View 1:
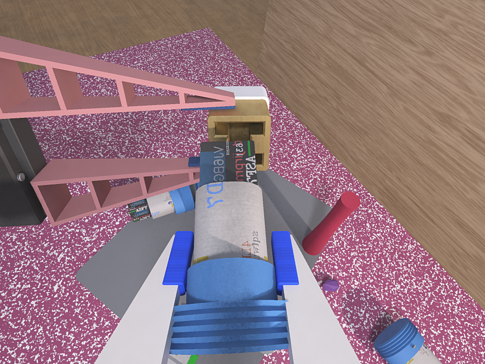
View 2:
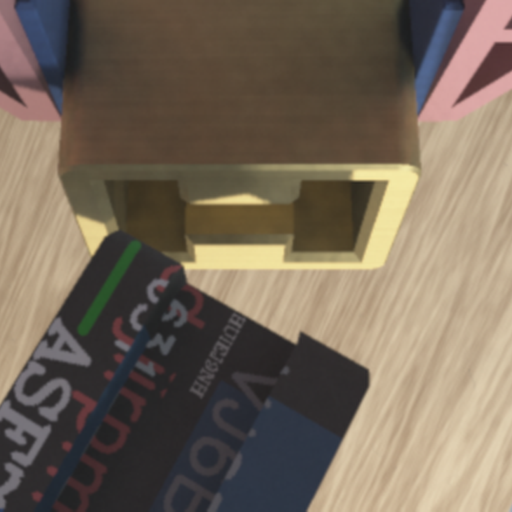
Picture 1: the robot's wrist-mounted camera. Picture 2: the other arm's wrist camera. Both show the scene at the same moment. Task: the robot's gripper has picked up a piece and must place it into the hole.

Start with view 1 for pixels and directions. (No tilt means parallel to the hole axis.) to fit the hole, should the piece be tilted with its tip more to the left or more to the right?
right

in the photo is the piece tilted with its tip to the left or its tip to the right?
left

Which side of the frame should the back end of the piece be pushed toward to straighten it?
Left

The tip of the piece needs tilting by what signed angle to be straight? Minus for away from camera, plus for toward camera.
-29°

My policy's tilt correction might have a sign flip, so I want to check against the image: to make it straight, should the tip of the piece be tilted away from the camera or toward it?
The tip should be tilted away from the camera.

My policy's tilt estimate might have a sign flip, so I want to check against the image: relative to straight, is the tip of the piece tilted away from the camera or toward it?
The tip is tilted toward the camera.

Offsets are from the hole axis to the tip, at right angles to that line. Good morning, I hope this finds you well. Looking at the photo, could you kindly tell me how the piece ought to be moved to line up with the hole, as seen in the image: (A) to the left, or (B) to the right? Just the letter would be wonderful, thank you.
B
